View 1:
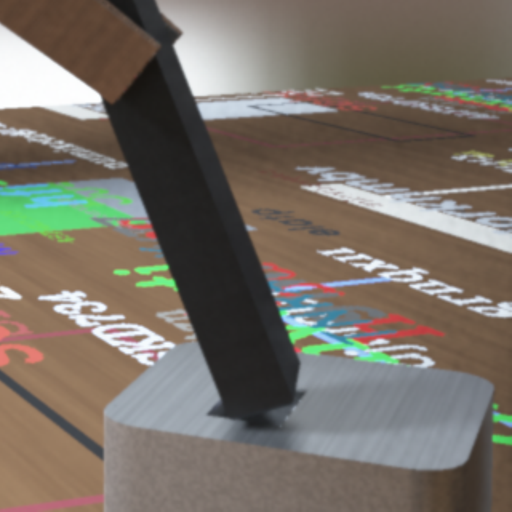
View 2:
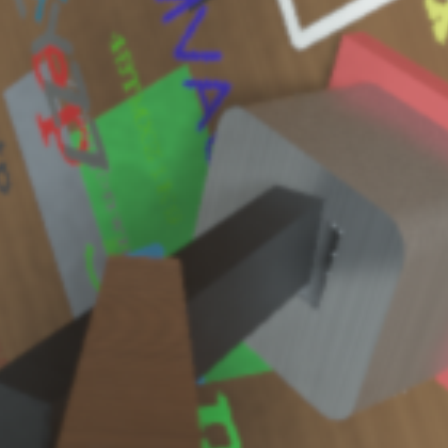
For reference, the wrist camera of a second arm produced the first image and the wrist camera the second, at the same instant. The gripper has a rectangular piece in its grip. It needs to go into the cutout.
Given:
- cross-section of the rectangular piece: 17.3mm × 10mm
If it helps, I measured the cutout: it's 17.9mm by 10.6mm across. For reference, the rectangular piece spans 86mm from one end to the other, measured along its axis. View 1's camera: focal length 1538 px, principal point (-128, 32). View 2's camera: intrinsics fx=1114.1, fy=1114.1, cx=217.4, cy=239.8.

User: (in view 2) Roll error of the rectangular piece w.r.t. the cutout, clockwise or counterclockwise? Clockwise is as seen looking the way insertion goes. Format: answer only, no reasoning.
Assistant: Counterclockwise

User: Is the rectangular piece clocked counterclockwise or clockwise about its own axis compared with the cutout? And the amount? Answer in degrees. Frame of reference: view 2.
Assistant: Counterclockwise, 9°

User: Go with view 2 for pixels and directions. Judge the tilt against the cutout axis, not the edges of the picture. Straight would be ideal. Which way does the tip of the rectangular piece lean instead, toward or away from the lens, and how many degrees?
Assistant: Away from the lens, 19°

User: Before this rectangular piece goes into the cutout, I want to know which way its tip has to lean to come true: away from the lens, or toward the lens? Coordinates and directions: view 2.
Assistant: Toward the lens

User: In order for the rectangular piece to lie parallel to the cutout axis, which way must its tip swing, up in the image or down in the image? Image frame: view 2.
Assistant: Down

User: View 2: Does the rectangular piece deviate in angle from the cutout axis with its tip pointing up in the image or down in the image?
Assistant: Up

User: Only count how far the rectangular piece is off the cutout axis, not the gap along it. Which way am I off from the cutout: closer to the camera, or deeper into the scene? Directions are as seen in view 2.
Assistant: Closer to the camera.

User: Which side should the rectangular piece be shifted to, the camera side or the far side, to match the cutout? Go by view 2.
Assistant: The far side, 1.7 mm.
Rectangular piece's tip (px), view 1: (267, 394)
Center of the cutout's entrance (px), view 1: (258, 402)
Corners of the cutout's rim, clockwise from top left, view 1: (238, 381), (305, 390), (279, 425), (208, 414)
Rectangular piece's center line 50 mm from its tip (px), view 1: (144, 87)
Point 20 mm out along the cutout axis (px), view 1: (259, 275)
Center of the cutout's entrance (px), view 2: (309, 257)
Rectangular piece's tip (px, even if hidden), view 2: (294, 232)
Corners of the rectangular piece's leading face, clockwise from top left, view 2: (279, 187), (322, 200), (309, 276), (268, 263)
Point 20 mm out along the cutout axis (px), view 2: (230, 282)
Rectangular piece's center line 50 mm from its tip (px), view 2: (158, 337)
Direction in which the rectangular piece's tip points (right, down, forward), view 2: [0.47, -0.33, 0.82]
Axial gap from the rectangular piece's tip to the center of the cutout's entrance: 3.1 mm
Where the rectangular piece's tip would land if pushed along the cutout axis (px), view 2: (306, 228)
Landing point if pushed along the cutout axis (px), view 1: (267, 414)
